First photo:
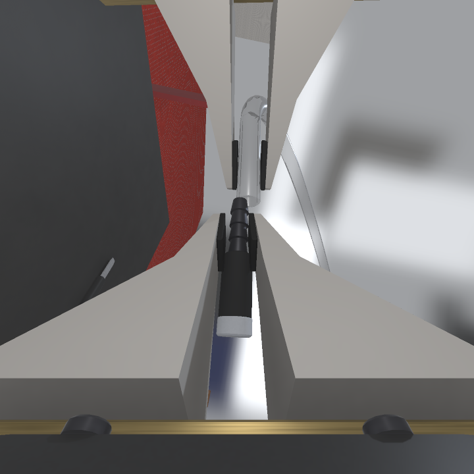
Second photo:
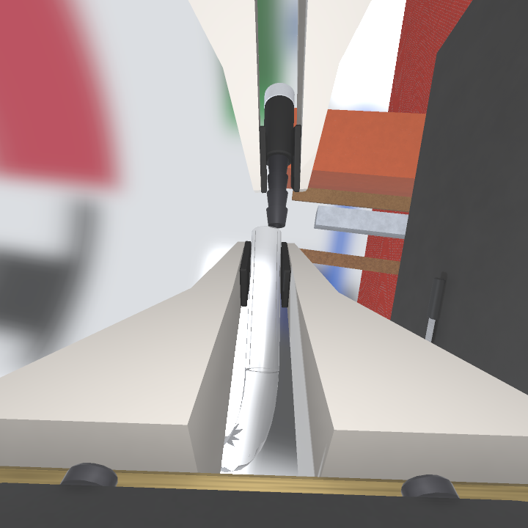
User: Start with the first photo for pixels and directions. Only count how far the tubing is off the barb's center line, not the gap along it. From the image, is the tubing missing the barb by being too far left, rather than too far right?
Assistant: No
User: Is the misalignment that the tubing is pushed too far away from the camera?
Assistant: Yes
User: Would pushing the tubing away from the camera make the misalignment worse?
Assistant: Yes
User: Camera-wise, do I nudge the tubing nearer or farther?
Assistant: nearer
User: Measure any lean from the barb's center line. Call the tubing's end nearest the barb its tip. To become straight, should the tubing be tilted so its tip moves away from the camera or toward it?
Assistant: It should be tilted so its tip moves toward the camera.
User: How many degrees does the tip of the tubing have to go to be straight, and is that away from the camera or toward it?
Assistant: 6°, toward the camera
